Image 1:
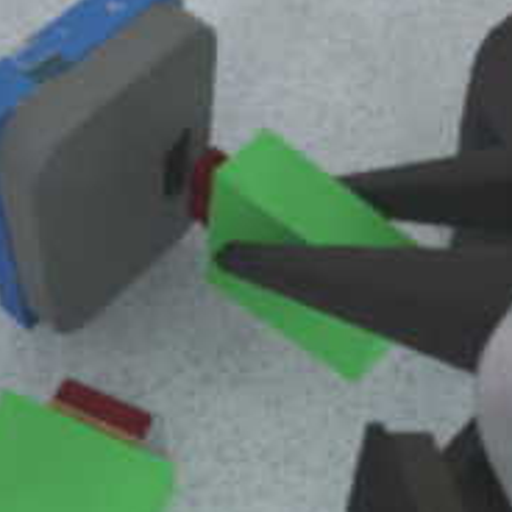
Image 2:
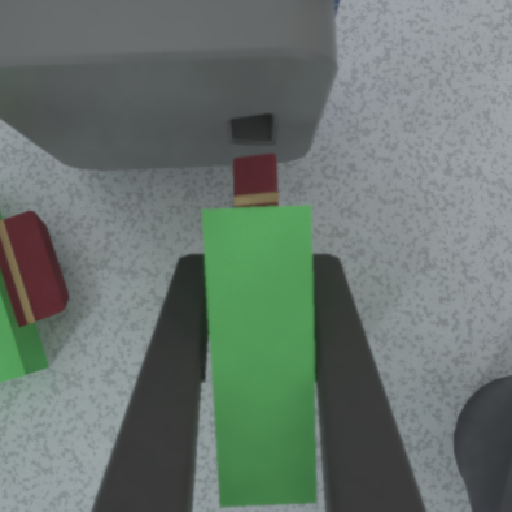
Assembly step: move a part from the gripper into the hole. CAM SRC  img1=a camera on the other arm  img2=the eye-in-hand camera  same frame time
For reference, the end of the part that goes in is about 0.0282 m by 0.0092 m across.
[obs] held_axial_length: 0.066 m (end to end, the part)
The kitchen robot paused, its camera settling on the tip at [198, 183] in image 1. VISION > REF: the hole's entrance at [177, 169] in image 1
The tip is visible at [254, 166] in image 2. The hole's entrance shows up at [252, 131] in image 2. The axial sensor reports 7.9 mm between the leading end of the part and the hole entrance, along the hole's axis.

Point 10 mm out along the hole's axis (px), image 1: [204, 188]
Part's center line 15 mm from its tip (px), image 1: [239, 213]
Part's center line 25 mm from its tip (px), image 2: [258, 279]
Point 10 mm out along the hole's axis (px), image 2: [254, 175]
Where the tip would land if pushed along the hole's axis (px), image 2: [253, 131]
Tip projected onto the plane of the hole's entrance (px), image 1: [178, 168]
